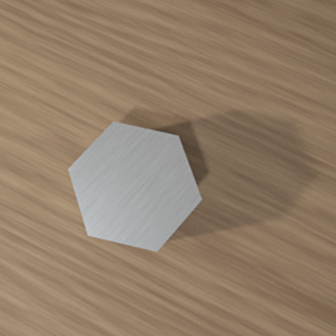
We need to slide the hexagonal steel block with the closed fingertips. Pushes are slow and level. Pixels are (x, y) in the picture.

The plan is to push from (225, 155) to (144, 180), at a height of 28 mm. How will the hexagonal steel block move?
It slides along with almost no turn.
